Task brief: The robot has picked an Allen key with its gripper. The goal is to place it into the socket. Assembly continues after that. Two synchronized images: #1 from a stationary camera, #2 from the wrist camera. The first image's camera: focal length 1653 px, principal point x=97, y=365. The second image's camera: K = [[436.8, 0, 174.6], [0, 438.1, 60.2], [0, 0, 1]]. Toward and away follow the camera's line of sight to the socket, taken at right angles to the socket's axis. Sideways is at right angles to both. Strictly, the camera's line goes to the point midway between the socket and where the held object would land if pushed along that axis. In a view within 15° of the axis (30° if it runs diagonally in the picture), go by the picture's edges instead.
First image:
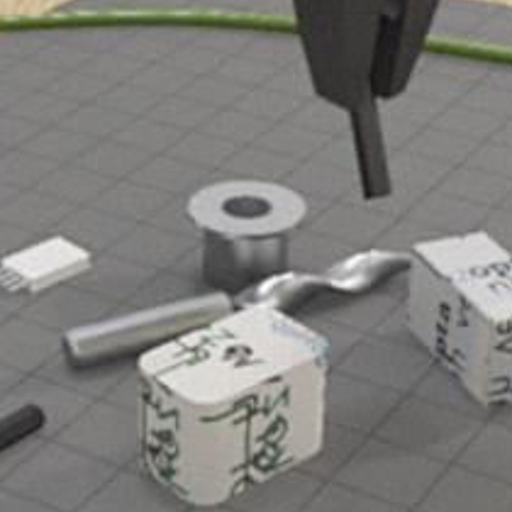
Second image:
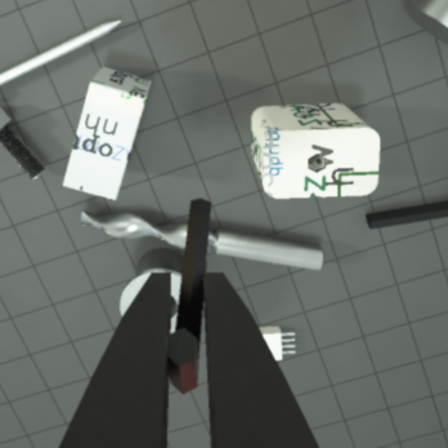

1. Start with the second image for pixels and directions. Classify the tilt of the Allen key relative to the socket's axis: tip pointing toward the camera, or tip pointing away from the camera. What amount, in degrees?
toward, 23°
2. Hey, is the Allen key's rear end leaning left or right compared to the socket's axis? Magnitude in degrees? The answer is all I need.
left, 16°
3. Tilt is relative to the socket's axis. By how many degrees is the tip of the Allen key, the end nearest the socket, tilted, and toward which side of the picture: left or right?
16° to the right
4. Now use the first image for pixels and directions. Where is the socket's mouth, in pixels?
x=238, y=351
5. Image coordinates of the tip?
x=378, y=197
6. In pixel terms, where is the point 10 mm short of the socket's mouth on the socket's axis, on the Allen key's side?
x=239, y=316
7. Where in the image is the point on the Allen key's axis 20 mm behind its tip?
x=364, y=118
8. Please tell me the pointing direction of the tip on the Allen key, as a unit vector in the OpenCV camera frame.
[0.19, 0.98, 0.10]
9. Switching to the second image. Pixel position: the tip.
x=201, y=203
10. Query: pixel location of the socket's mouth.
x=316, y=163
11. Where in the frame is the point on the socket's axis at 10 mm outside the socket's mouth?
x=325, y=175
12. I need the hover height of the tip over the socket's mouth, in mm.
28.1 mm
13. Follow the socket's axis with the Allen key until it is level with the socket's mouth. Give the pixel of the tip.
x=198, y=164
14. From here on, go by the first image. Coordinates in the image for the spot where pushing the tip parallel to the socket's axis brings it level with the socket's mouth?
x=371, y=294
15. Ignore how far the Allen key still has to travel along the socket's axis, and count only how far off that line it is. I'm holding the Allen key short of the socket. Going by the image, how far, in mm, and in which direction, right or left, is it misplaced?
32.4 mm, right
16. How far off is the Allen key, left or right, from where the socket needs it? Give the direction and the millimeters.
32.4 mm right
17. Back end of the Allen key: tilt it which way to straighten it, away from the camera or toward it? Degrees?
Toward the camera, 25°
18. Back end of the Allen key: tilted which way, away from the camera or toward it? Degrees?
Away from the camera, 25°
